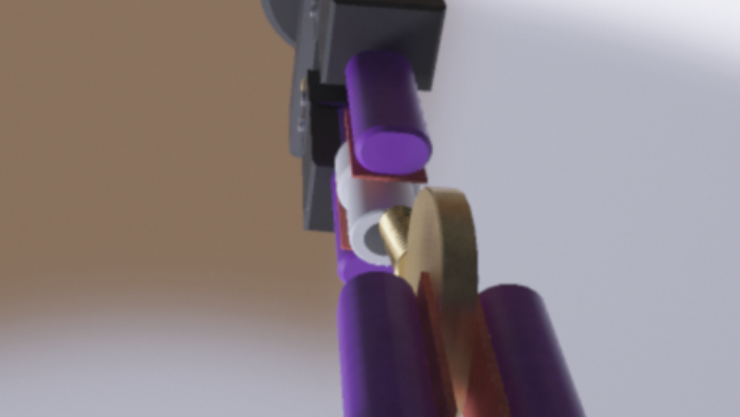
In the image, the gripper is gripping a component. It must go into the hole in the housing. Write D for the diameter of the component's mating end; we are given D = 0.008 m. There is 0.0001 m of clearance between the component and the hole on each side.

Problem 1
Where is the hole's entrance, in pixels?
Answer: [386, 239]
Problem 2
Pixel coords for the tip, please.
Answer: [400, 225]
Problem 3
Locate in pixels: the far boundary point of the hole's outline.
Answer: [389, 256]
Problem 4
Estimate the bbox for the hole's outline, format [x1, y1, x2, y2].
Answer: [363, 221, 408, 256]
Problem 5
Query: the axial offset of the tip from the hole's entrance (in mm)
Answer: 1.3 mm
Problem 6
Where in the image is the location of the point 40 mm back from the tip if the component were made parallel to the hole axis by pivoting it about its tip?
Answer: [434, 414]
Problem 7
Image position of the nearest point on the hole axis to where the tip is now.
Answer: [386, 243]
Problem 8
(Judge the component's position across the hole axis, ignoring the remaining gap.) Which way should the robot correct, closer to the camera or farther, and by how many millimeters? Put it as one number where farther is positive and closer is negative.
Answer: +3.9 mm
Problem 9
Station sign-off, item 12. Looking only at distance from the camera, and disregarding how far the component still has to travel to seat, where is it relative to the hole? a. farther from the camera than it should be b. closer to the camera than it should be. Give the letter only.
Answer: b
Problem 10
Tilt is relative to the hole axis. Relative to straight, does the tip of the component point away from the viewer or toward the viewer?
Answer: away
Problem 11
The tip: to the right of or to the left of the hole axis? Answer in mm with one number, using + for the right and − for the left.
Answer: 2.9
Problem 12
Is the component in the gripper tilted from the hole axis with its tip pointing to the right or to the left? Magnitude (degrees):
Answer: Left, 5.3 degrees
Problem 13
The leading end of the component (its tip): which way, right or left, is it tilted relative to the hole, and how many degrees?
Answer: Left, 5.3°
